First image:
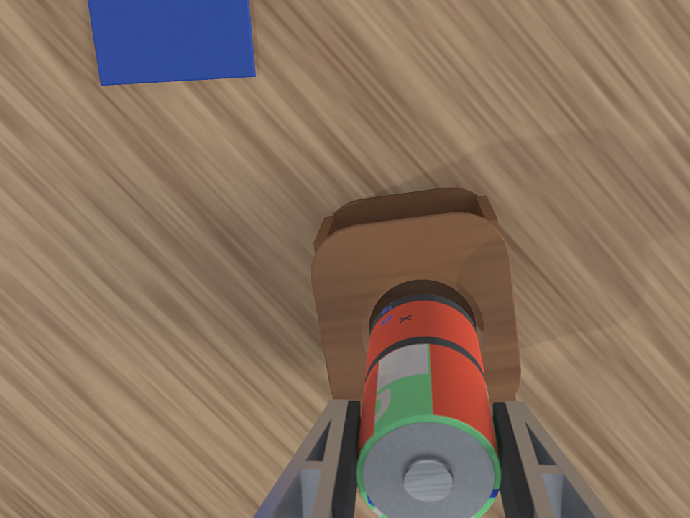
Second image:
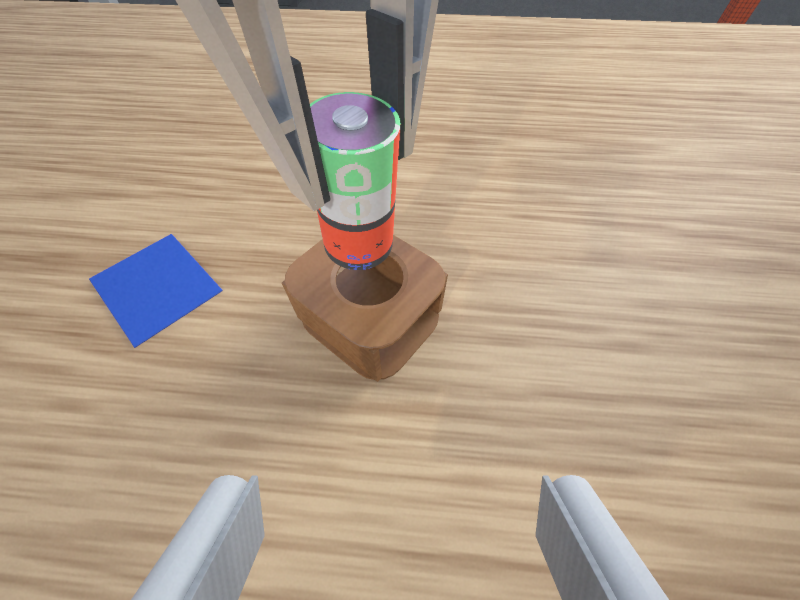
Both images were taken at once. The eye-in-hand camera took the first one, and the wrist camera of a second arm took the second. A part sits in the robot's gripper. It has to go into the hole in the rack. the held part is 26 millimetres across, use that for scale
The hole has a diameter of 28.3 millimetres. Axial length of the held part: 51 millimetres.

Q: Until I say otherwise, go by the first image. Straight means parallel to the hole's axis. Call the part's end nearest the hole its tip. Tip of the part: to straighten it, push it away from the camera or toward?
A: Away
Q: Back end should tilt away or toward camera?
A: toward
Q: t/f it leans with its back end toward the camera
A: false
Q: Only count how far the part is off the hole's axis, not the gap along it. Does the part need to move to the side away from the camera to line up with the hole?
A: Yes
